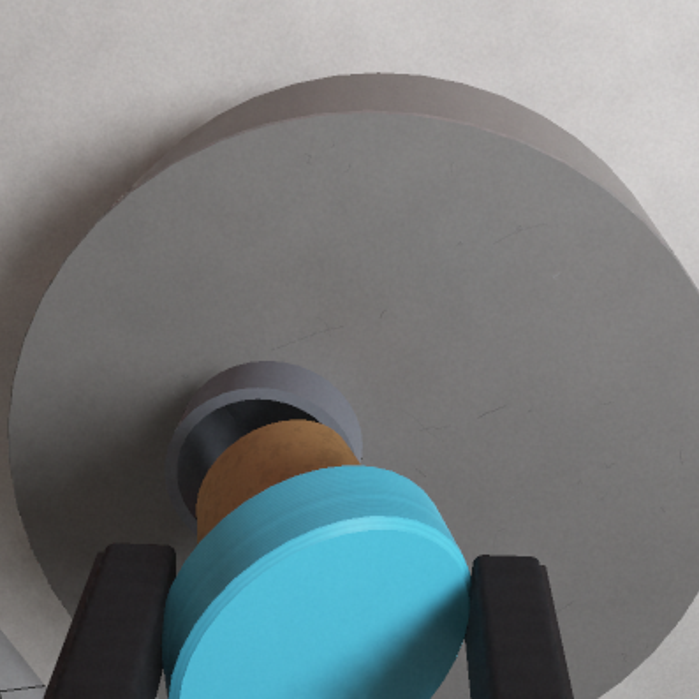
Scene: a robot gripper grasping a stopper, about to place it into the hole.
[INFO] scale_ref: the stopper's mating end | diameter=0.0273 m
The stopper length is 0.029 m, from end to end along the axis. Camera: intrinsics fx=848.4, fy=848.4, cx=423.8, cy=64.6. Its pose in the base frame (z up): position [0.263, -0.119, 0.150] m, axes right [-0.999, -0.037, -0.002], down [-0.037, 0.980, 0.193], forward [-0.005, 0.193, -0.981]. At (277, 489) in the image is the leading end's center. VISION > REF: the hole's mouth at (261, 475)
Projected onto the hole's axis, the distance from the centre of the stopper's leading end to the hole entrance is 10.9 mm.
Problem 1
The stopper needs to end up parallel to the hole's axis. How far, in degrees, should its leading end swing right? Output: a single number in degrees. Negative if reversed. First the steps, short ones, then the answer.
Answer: Leading end at (277, 489)
20 mm back along its center line: (313, 597)
If it were straight, that would be at (250, 596)
The difference has a component of 61.7 px right
At about 7.77 px/mm, that's 61.7 / 7.77 = 7.9 mm
Its back end leans asin(7.9 / 20) = 23° that way, so its leading end points left
Answer: 23
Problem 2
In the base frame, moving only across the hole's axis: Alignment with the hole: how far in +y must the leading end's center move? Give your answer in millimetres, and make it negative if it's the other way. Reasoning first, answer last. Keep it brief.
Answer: Move right ≈ -3.0 mm, along [-0.97, 0.23, 0.00]
Move away from the camera ≈ 6.9 mm, along [0.23, 0.97, 0.00]
y: -3.0 × 0.23 + 6.9 × 0.97 = 6.0 mm
Answer: 6.0
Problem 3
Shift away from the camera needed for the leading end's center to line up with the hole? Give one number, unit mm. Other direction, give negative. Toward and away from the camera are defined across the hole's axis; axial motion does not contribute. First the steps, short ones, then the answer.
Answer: Leading end at (277, 489), hole at (261, 475)
Gap along the axis ≈ 10.9 mm
Pushed straight in, it lands at (289, 444)
Its miss has a component of 37.4 px toward the camera
Scale that way ≈ 5.43 px/mm
Offset = 37.4 / 5.43 = 6.9 mm
Answer: 6.9
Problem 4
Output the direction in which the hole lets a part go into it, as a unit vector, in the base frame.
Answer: [0.00, 0.00, -1.00]
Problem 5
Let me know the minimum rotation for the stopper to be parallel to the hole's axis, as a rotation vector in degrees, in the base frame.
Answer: [4, 23, 0]
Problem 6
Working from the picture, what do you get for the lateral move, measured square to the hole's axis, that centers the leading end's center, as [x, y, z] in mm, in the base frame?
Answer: [4.5, 6.0, 0.0]
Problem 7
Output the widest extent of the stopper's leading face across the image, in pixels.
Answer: 169
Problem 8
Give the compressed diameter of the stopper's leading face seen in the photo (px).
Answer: 121
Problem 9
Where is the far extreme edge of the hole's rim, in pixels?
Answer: (242, 546)
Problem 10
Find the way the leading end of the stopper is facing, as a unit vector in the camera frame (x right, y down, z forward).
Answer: [-0.39, -0.26, 0.88]
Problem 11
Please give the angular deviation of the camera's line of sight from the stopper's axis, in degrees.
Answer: 43
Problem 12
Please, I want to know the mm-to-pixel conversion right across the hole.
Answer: 6.1
